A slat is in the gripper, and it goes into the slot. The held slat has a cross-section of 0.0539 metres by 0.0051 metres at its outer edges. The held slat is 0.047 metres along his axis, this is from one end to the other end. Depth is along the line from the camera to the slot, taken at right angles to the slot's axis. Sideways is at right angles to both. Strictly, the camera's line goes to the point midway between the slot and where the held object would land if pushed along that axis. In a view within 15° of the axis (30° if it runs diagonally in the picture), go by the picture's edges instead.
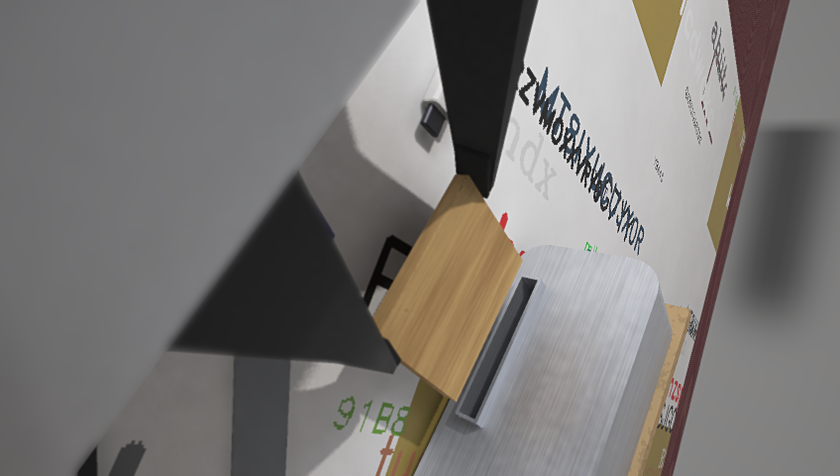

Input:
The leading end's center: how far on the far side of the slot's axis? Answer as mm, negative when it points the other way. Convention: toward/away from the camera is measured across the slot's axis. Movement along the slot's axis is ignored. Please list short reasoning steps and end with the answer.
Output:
Leading end at [485, 325], slot at [500, 343]
Gap along the axis ≈ 15.0 mm
Pushed straight in, it lands at [501, 343]
Its miss has a component of 1.9 px towards the camera
Scale that way ≈ 2.41 px/mm
Offset = 1.9 / 2.41 = 0.8 mm
Final answer: -0.8
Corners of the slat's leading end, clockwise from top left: [511, 258], [523, 260], [456, 402], [444, 396]
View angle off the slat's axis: 35°
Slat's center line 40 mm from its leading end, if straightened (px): [430, 262]
